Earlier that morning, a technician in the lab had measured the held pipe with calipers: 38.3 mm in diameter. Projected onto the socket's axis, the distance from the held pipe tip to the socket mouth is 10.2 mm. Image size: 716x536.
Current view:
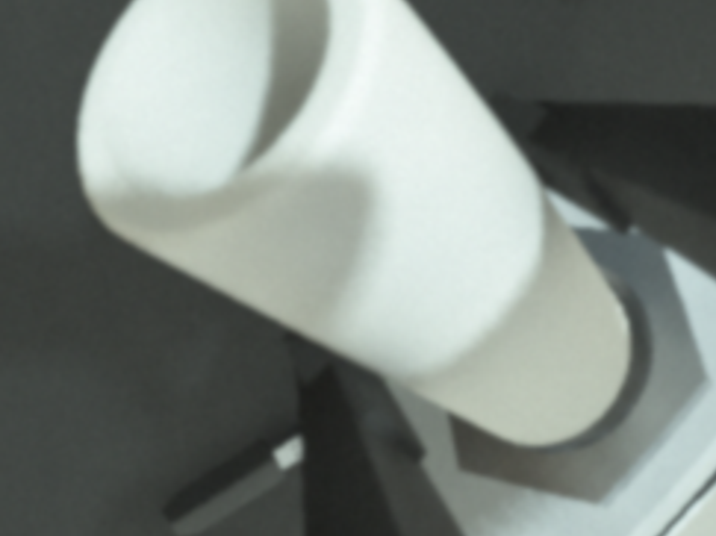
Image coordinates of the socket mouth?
[560, 355]

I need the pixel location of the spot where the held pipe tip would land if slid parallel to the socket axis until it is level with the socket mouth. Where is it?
[555, 362]

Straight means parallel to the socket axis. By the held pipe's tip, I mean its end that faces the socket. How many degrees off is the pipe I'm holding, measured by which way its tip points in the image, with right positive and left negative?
-2°

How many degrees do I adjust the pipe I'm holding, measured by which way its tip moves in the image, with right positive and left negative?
2°

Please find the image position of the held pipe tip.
[542, 353]

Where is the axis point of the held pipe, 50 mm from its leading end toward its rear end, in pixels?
[459, 277]

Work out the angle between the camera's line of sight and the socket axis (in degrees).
20°

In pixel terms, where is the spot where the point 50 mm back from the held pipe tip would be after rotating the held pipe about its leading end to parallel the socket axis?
[450, 287]

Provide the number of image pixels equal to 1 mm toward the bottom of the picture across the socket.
4.4

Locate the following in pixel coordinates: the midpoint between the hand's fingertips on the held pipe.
[415, 235]

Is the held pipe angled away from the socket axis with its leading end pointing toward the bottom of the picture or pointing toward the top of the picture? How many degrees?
down, 1°

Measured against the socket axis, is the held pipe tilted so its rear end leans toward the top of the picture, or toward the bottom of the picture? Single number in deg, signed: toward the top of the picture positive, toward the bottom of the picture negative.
+1

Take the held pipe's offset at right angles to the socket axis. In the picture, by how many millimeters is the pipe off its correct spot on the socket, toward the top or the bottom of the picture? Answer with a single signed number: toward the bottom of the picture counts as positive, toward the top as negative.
+1.2 mm
